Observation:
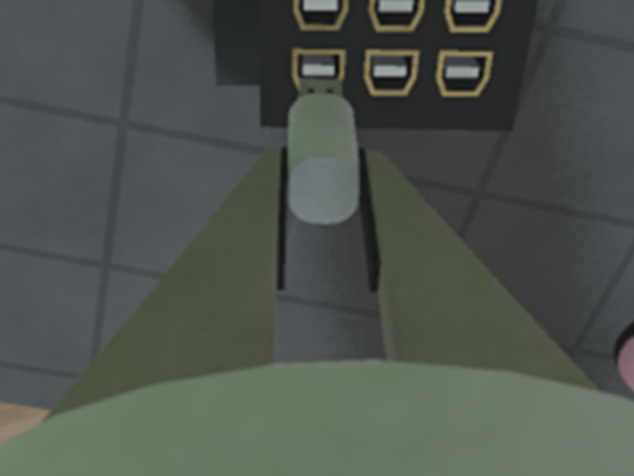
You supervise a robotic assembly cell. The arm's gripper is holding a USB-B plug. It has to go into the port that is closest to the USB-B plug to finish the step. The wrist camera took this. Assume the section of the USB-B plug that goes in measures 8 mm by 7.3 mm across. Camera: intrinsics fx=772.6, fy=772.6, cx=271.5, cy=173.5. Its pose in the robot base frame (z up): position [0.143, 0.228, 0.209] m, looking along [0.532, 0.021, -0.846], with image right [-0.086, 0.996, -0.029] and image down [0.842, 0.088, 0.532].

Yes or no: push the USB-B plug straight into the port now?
Yes. It's lined up and straight, so slide it straight in.
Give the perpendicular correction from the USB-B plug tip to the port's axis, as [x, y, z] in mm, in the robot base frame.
[-0.1, 0.1, 0.0]
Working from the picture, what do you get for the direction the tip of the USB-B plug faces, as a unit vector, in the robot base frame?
[0.00, 0.00, -1.00]
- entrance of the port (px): (318,71)
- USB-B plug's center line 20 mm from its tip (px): (321,146)
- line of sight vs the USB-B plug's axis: 26°
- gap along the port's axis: 10 mm
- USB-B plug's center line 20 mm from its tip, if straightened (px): (321,146)
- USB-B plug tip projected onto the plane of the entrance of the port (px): (317,72)
